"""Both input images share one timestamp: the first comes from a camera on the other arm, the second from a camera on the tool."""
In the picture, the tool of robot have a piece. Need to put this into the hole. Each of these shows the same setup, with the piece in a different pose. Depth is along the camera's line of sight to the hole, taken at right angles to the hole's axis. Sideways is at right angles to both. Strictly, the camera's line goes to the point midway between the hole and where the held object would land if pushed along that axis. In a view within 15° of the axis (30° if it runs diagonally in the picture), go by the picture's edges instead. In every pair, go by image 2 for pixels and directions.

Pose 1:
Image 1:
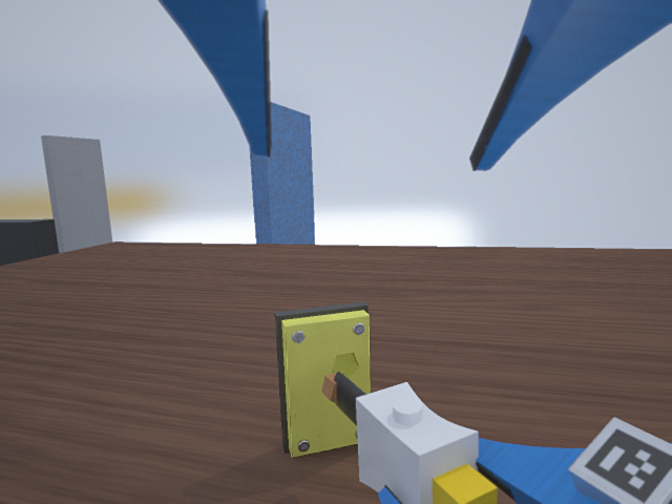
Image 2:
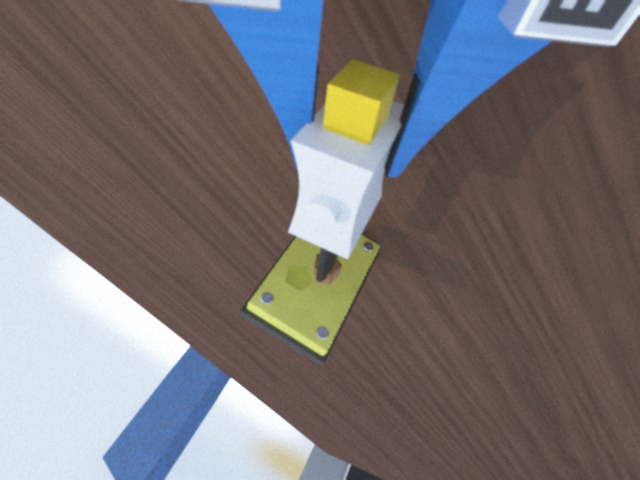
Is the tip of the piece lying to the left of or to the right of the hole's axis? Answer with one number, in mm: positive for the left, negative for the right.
-9
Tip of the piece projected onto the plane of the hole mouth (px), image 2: (318,285)
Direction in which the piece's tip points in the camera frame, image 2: [-0.10, 0.60, 0.79]

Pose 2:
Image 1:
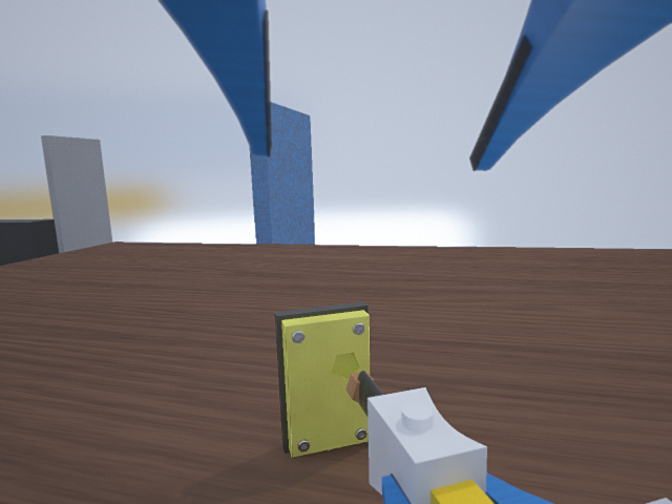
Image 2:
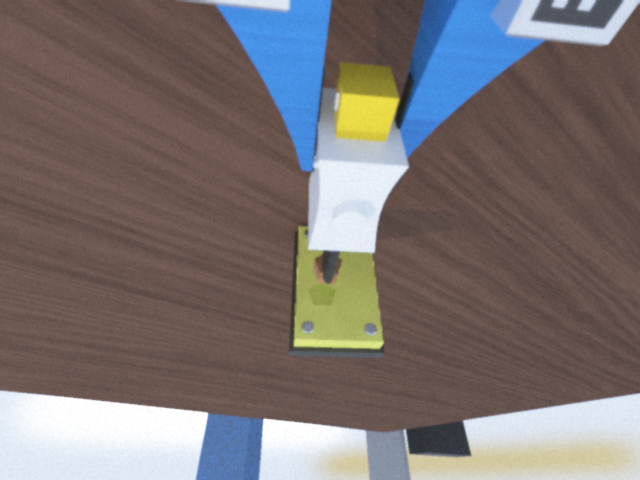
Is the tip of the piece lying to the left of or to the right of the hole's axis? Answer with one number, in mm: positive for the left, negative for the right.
0
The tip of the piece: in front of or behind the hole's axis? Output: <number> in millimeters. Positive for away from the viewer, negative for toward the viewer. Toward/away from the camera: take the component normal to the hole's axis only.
0
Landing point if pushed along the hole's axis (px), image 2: (322,293)
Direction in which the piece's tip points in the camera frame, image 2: [-0.10, 0.60, 0.79]
